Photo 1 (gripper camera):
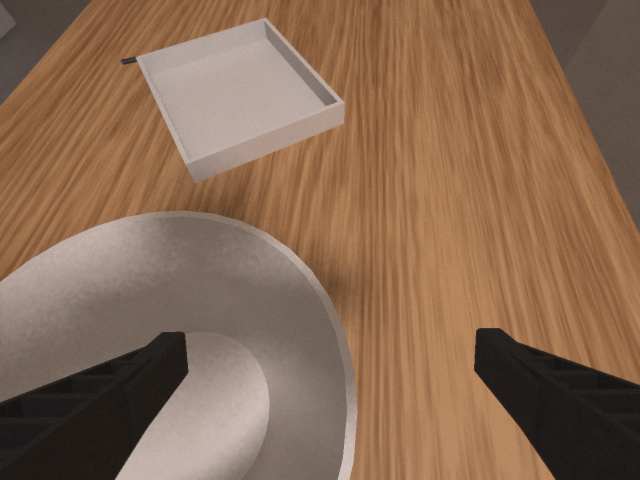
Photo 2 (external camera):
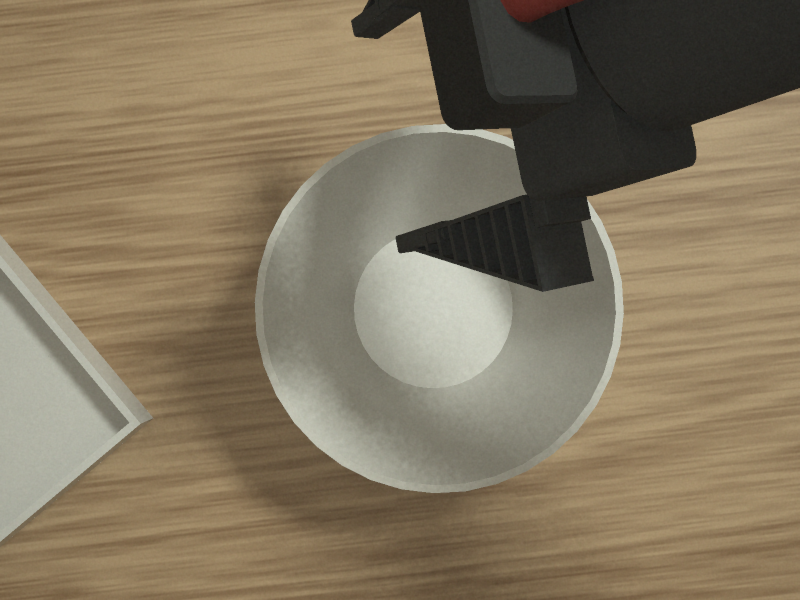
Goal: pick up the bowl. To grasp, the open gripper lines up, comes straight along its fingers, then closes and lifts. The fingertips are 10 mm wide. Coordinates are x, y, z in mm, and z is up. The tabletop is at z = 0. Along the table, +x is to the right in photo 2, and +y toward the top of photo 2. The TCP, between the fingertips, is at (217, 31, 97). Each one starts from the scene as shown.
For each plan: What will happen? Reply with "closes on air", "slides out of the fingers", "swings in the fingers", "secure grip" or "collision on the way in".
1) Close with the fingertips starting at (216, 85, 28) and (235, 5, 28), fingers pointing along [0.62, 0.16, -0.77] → swings in the fingers
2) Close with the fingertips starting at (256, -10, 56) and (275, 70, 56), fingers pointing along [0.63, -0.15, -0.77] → swings in the fingers
